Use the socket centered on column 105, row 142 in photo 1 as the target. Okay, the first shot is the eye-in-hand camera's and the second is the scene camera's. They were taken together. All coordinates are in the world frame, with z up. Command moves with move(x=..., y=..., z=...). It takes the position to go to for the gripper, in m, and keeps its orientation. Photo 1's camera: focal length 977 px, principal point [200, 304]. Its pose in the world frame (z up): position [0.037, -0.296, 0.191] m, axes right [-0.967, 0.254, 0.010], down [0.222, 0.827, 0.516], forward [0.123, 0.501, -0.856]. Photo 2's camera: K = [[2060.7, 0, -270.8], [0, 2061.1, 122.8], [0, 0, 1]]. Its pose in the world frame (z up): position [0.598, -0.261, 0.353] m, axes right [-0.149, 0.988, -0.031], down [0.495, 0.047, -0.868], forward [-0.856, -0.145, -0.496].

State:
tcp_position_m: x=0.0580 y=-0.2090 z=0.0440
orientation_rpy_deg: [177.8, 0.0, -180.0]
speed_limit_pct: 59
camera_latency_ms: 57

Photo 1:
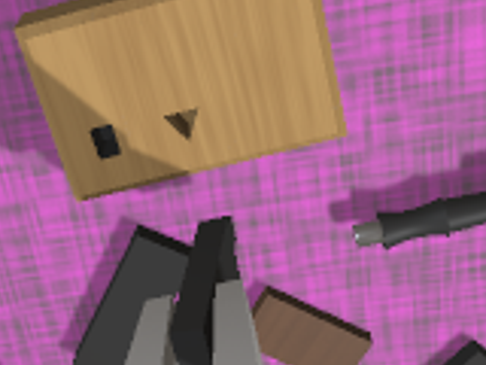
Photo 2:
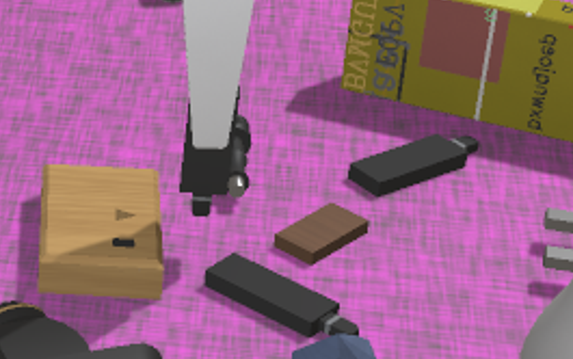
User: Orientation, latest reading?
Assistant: [177.8, 0.0, -180.0]
